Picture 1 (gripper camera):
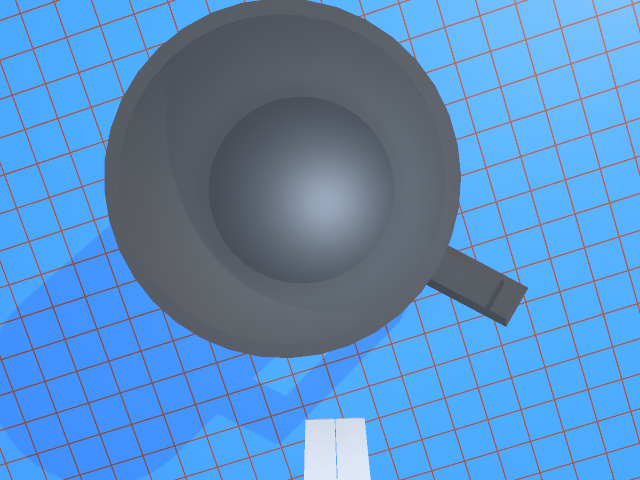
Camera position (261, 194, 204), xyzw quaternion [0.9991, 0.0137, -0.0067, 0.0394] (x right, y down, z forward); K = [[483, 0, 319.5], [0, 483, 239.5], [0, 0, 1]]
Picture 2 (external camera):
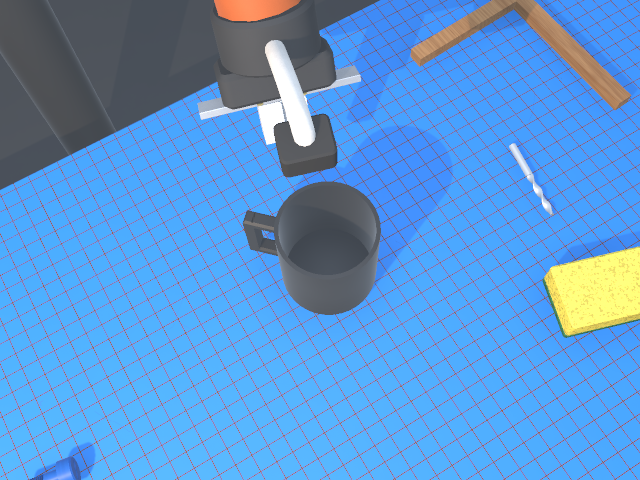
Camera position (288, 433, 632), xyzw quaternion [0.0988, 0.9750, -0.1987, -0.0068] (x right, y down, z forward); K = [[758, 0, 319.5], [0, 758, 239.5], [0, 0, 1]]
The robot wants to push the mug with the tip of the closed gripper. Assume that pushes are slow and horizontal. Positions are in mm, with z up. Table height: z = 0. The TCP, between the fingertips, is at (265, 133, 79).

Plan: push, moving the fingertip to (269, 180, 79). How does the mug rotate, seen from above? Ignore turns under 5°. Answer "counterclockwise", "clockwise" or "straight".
counterclockwise

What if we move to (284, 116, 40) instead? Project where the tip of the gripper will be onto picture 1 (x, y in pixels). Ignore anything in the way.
(387, 425)

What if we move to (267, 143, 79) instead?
(344, 393)

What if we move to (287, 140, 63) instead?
(407, 386)

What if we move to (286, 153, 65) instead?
(409, 344)

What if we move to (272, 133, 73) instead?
(362, 423)

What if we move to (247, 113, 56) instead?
(276, 456)

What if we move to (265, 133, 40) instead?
(333, 379)
